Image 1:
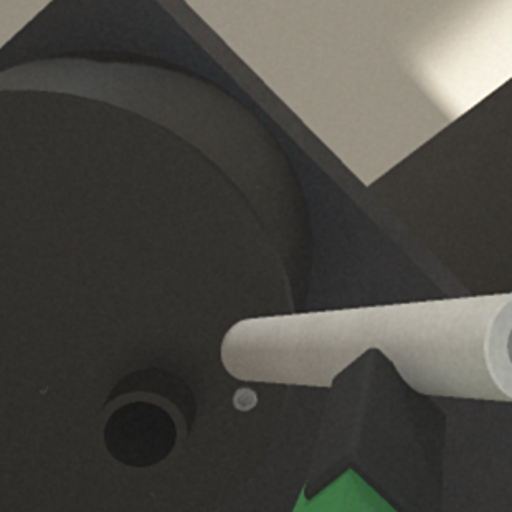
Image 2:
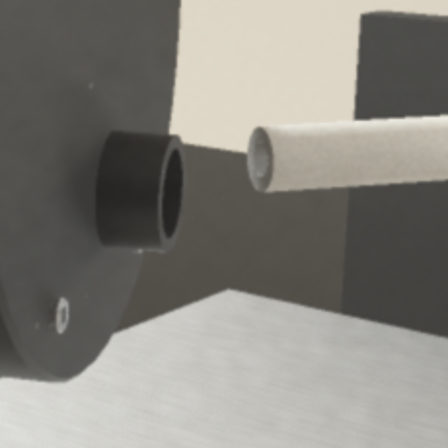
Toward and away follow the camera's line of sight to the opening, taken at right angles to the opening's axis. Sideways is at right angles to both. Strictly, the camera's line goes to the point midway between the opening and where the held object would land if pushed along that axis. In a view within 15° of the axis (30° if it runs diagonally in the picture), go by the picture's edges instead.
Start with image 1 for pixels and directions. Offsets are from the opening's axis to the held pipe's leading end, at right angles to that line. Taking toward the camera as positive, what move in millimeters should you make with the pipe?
-23.3 mm

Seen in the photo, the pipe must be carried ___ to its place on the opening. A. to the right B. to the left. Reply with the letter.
B

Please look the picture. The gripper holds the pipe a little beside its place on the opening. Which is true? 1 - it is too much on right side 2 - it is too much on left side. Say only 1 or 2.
1

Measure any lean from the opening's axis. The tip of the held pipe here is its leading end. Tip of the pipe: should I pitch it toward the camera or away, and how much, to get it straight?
Toward, 31°

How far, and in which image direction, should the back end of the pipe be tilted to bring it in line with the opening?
14° to the left

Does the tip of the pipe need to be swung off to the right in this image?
Yes.
